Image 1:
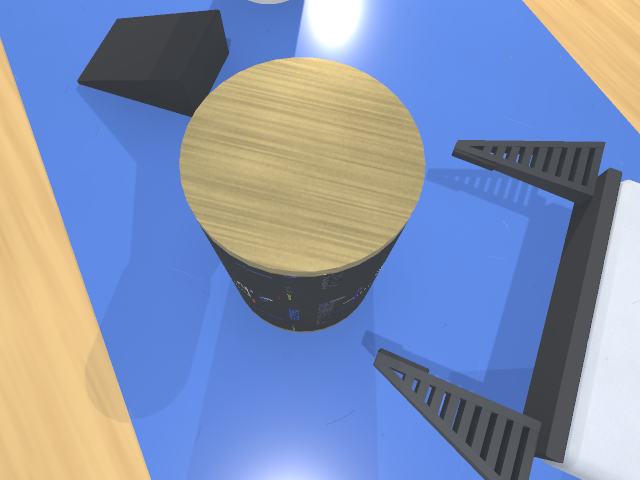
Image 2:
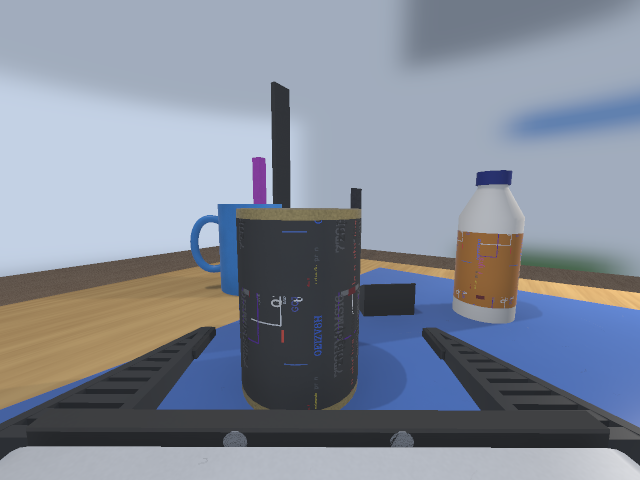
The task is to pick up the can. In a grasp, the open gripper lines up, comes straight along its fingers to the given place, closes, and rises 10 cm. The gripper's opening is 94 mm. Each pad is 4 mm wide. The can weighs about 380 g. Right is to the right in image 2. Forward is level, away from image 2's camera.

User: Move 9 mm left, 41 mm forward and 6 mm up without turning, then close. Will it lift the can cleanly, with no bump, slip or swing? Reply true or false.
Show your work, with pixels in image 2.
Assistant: Open fingertips: (227, 290) and (382, 290)
Their height above the table: 61 mm
Way in: clear.
The fingers overlap it by 31 mm from their tips.
Width at the pads: 72 mm
Once gripped, the pads press on it about 15° from head-on.
Weight: about 380 g
Center of mass: (300, 296)
The pads can hold that.
Answer: true

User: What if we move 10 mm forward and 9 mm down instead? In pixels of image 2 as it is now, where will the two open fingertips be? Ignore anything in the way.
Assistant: (224, 338) and (413, 339)

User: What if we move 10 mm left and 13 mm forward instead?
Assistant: (205, 319) and (392, 319)

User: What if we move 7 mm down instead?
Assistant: (216, 345) and (421, 345)

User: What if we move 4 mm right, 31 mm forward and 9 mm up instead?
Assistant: (243, 291) and (409, 291)

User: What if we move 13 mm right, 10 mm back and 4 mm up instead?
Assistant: (238, 332) and (463, 333)

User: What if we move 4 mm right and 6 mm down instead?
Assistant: (225, 342) and (429, 343)

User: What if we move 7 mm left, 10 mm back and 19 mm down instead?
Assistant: (193, 383) and (412, 384)
